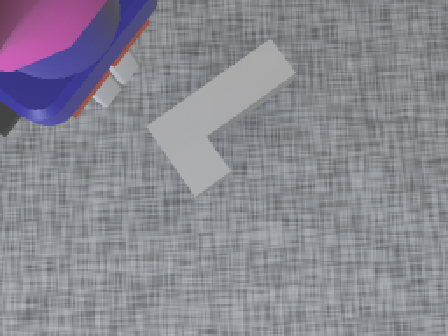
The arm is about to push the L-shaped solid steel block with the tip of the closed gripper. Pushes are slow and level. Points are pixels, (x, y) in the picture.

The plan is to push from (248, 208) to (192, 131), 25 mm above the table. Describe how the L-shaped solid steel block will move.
It slides, and turns clockwise by about 35° (seen from above).
